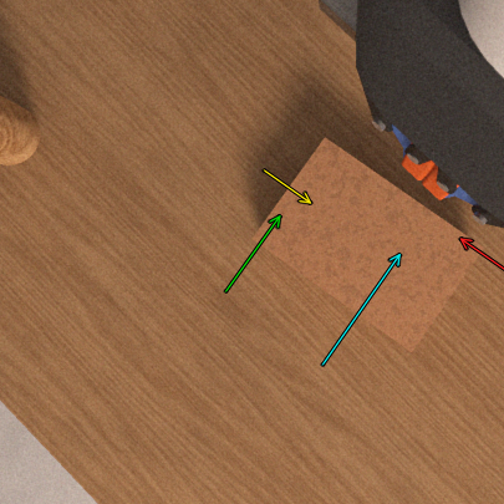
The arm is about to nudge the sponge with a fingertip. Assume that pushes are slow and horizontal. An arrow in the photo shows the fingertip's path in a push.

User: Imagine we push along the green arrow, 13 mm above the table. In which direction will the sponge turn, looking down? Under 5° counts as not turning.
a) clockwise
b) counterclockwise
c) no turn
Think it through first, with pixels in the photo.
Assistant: The push goes from (225, 291) to (279, 216).
In the photo, it goes mostly up.
The center of mass is at (366, 245).
The push's line passes left of the center of mass.
Pushing up, left of the center of mass, turns it clockwise.
Answer: a
